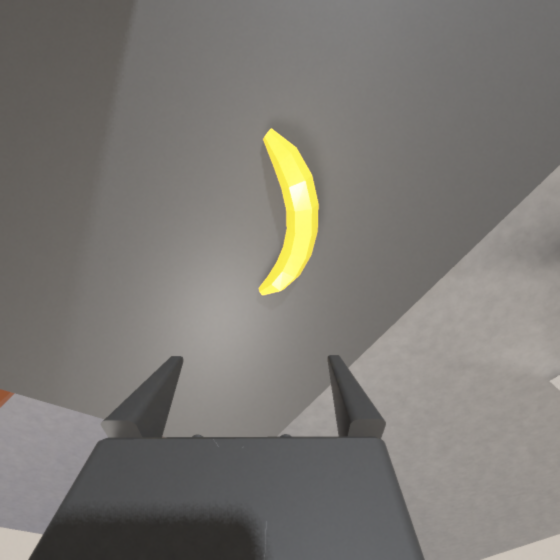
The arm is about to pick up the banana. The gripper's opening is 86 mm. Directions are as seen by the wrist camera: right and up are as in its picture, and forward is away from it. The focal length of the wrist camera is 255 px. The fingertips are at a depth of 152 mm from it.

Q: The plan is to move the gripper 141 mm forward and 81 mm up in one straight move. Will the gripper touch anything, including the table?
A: Yes

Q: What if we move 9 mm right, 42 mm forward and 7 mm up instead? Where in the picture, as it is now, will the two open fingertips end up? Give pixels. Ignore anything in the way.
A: (215, 332) and (328, 331)

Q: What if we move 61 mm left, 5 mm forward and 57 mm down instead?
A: (85, 449) and (225, 449)

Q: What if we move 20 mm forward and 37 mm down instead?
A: (194, 403) and (321, 402)

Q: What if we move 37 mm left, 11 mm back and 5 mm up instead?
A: (109, 354) and (264, 353)

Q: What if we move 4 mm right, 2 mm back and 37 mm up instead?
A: (188, 297) and (335, 296)

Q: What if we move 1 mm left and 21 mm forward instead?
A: (193, 348) and (320, 348)

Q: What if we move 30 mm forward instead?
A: (199, 345) and (319, 344)

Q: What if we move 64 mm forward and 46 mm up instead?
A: (211, 281) and (313, 280)
